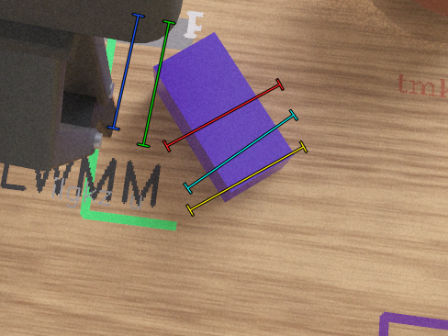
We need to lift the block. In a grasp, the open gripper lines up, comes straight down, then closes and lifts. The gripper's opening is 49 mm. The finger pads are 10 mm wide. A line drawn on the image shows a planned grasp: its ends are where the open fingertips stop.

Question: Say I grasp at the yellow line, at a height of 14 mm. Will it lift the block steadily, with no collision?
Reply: Yes
